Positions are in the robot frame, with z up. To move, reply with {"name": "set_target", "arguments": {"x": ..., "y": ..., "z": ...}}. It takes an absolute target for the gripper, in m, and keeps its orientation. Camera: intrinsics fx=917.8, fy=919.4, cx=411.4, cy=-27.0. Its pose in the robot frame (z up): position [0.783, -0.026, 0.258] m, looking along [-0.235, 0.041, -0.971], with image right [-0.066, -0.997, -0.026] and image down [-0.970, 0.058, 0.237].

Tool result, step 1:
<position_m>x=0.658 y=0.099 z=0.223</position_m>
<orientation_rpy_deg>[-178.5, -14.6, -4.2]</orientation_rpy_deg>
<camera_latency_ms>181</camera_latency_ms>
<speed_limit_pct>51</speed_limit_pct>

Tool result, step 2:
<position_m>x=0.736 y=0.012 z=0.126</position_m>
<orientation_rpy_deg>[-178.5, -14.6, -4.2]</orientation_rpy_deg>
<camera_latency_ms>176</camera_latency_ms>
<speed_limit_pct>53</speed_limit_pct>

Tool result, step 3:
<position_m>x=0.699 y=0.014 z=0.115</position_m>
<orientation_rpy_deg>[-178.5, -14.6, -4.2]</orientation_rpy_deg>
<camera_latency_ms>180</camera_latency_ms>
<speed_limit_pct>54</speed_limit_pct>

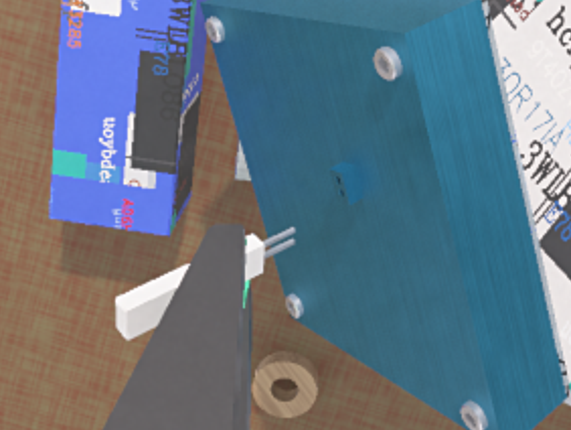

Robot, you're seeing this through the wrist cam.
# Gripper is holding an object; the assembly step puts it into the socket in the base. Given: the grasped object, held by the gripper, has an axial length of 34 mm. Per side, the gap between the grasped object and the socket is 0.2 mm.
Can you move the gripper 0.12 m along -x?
{"name": "set_target", "arguments": {"x": 0.579, "y": 0.014, "z": 0.115}}
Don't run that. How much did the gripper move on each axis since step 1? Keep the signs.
x=0.041 y=-0.085 z=-0.108
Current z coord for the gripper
0.115
